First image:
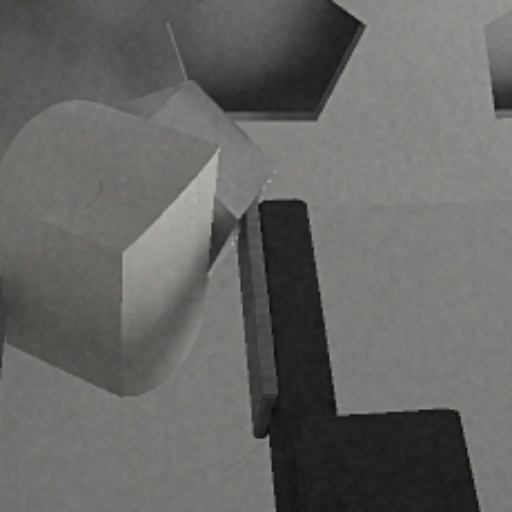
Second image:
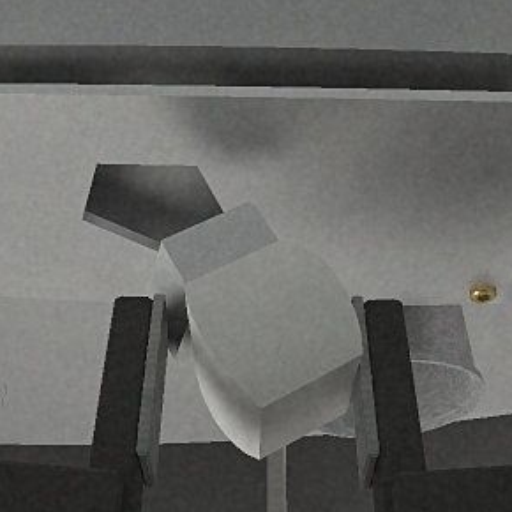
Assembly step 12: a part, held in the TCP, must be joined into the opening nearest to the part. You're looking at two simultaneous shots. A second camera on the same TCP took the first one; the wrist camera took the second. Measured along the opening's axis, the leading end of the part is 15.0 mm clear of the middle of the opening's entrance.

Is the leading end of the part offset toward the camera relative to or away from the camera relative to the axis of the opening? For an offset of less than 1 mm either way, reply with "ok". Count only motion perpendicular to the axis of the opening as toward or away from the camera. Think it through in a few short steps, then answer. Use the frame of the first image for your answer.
The first image: leading end at (188, 160), opening at (265, 52)
The second image: leading end at (208, 256), opening at (152, 207)
Let g be the gap along the axis, d the offset away from the first image's camera, and s the offset to the right in the first image
s ≈ -12.0 mm
In the first image it looks 11.7 mm out along the axis: 0.55 g + 0.84 d + 0.07 s = 11.7
In the second image it looks 6.8 mm out along the axis: 0.8 g - 0.56 d + 0.2 s = 6.8
Solving: g = 15.1 mm, d = 5.1 mm
=> Away
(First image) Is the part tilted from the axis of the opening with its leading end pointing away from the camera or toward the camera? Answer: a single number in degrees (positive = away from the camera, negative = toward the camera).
+7
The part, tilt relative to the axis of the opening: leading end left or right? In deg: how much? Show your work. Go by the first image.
Leading end at (188, 160)
30 mm back along its center line: (60, 300)
If it were straight, that would be at (201, 334)
The difference has a component of 136.8 px left
At about 9.3 px/mm, that's 136.8 / 9.3 = 14.7 mm
Its back end leans asin(14.7 / 30) = 29° that way, so its leading end points right
=> Right, 29°
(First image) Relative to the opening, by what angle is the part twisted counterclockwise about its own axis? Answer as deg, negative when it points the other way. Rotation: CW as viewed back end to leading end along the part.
0
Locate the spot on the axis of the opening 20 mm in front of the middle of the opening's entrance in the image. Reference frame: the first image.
(283, 140)
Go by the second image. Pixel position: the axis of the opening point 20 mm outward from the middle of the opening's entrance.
(142, 303)
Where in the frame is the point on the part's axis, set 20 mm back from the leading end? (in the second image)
(271, 354)
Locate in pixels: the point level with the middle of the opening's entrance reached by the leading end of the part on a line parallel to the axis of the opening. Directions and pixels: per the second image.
(212, 183)
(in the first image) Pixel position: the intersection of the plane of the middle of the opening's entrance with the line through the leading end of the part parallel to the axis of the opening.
(184, 94)
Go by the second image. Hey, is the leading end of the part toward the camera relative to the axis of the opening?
Yes
